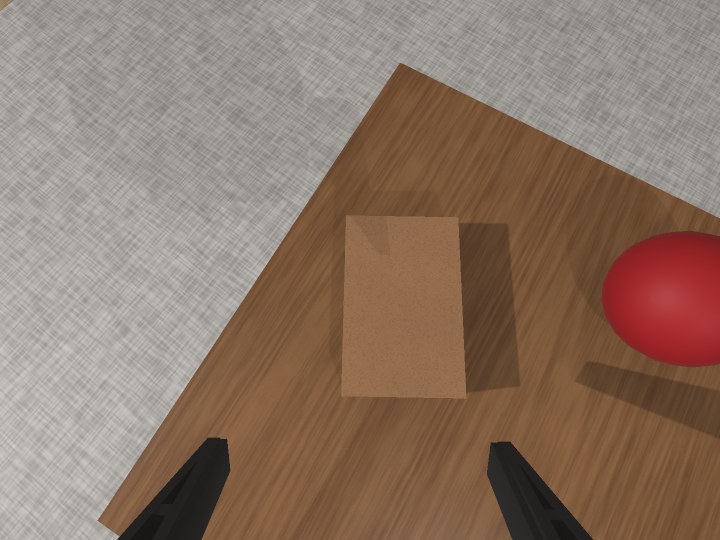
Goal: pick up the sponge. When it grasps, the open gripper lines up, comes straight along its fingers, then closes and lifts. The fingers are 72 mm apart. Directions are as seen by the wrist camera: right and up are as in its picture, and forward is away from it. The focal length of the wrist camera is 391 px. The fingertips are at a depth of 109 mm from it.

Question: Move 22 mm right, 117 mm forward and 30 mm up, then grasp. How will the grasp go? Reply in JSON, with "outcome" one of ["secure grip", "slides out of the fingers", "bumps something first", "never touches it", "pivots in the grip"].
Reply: {"outcome": "secure grip"}

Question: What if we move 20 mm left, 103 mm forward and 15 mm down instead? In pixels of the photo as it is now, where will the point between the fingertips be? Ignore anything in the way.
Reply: [323, 392]

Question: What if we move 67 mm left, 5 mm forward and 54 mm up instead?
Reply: [127, 262]

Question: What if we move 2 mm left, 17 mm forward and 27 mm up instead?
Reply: [351, 347]

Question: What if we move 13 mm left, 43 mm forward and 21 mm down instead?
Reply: [325, 457]
